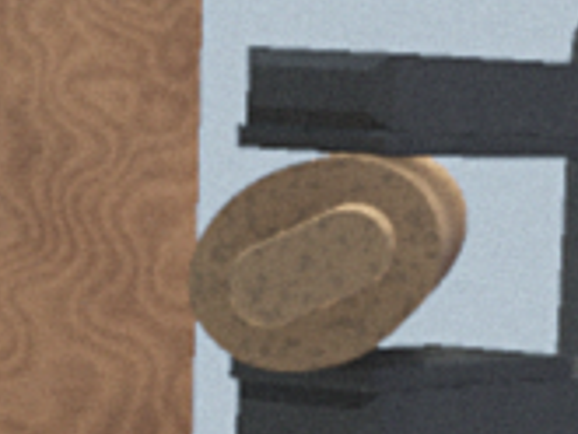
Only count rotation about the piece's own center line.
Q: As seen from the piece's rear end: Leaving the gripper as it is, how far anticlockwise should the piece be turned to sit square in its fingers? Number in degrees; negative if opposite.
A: 28
